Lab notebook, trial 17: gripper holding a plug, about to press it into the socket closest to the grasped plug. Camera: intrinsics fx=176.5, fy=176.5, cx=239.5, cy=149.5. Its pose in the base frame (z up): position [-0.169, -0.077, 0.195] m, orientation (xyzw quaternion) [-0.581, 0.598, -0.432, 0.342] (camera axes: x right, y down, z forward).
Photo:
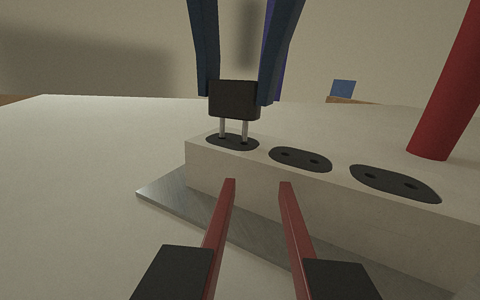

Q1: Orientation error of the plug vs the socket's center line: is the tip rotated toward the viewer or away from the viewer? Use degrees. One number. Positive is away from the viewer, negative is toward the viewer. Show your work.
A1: If it were straight, the plug would be seen about 70° from end-on
It's seen about 76° from end-on
Its tail end leans 76 - 70 = 6° away from the viewer, so its tip points toward the viewer
Answer: -6
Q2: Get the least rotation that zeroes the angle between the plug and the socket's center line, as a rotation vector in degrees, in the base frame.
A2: [1, -5, 0]
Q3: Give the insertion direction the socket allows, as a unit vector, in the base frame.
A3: [0.00, 0.00, -1.00]
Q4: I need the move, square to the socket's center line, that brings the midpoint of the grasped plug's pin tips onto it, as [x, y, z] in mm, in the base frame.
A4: [-0.1, -0.2, 0.0]
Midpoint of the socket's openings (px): [232, 140]
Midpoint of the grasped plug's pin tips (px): [232, 139]
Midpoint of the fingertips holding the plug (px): [235, 99]
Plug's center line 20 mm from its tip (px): [234, 112]
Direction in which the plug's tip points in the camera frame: [-0.06, 0.95, 0.30]
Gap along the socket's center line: 0.9 mm
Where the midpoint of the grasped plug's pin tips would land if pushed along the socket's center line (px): [232, 140]
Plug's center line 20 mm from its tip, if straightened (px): [234, 113]
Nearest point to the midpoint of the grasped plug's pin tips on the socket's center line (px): [232, 139]
